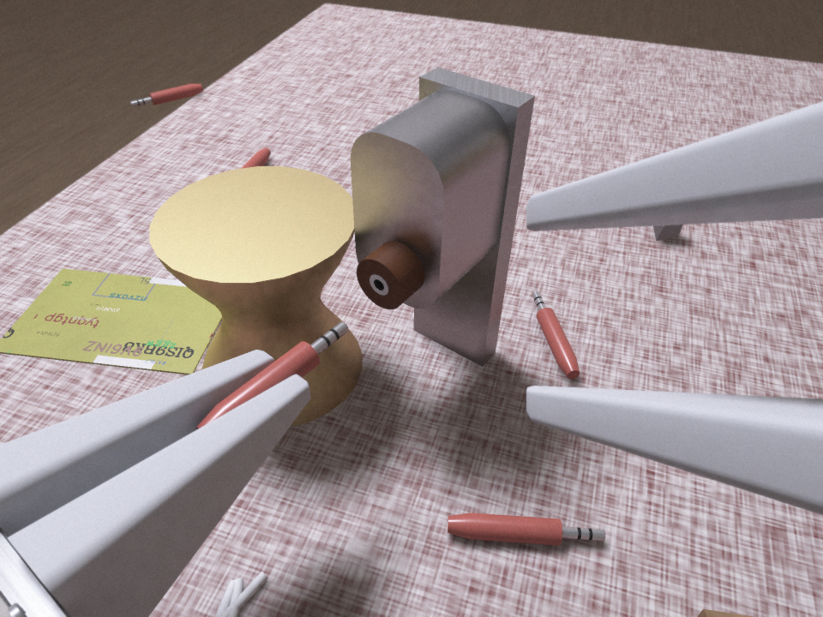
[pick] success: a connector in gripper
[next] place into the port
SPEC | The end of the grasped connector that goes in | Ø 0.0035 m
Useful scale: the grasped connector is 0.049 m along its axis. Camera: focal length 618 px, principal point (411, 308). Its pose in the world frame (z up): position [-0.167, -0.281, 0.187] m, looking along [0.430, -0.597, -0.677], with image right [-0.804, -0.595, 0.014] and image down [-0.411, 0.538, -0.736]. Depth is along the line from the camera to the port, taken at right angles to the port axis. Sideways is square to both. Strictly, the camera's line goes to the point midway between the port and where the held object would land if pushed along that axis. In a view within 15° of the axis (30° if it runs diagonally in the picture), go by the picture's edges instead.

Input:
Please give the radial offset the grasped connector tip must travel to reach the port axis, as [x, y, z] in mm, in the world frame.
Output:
[1.0, 0.0, 3.6]

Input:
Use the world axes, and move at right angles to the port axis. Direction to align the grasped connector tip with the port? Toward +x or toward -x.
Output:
+x

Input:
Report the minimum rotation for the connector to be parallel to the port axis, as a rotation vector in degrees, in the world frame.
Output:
[0, 0, 3]

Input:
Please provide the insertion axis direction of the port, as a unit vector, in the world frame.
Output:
[0.00, -1.00, 0.00]

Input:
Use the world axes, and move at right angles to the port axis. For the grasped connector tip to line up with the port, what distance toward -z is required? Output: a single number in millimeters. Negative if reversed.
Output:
-3.6

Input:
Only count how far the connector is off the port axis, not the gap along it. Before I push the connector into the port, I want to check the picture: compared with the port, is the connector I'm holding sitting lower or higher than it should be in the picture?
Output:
lower

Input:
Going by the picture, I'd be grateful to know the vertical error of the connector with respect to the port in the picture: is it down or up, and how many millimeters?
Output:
Down, 2.9 mm

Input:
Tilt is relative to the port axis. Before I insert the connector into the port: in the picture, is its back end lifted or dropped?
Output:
Lifted

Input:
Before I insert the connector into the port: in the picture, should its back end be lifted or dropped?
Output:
Dropped

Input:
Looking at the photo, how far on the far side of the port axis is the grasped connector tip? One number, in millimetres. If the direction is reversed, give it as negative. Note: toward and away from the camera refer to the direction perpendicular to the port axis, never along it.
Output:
2.3

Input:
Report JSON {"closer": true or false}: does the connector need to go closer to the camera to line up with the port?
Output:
{"closer": true}

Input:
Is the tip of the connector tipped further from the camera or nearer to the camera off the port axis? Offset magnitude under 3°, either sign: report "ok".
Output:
ok

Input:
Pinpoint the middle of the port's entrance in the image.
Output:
(379, 284)

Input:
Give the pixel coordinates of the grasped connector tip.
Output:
(345, 326)

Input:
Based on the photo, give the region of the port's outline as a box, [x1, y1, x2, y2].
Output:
[373, 279, 384, 290]

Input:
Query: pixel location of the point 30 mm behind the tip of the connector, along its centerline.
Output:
(264, 388)

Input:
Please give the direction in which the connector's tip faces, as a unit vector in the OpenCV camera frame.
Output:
[0.63, -0.52, 0.58]

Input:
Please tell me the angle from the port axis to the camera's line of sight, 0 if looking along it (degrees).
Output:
54°

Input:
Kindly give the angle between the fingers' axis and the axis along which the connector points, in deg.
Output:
0°

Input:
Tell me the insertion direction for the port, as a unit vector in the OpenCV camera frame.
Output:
[0.59, -0.54, 0.60]

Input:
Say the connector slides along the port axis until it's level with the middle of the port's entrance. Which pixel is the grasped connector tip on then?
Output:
(381, 295)
